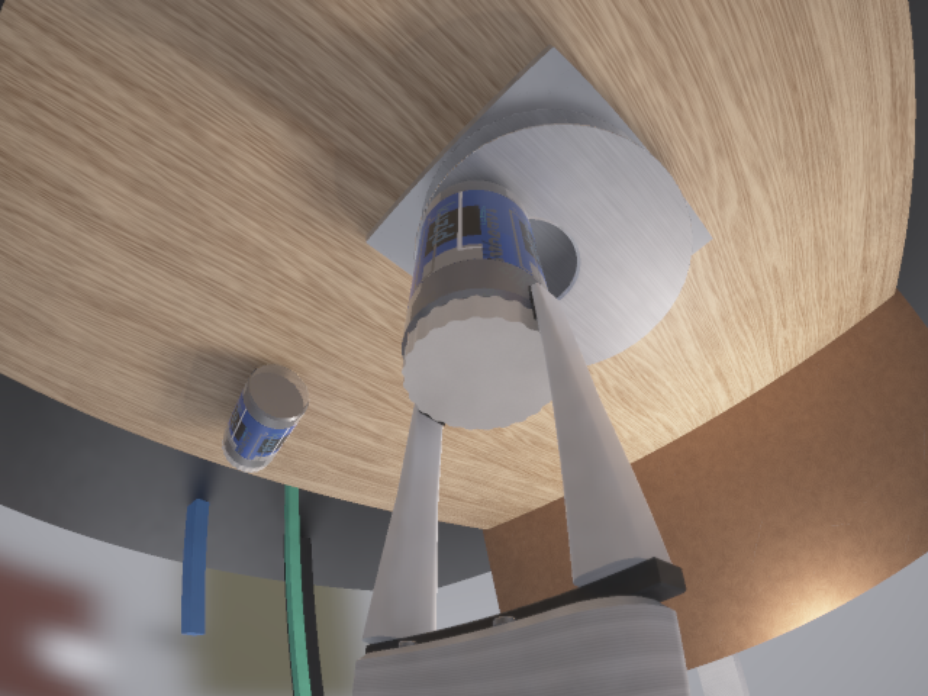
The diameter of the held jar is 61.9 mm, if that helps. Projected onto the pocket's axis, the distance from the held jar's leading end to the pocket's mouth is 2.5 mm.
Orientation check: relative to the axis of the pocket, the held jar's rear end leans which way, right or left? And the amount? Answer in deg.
0°
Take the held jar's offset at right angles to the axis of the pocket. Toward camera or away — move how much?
32 mm away from the camera.
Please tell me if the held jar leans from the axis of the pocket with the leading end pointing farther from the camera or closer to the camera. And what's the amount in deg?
Closer, 1°
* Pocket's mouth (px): (526, 267)
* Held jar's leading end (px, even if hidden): (475, 228)
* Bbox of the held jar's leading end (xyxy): [426, 182, 524, 270]
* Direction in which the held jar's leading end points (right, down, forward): [0.00, -0.66, 0.75]
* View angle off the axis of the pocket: 31°
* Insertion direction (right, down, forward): [0.01, -0.65, 0.76]
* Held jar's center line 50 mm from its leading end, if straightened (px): (476, 272)
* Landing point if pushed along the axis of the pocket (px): (475, 226)
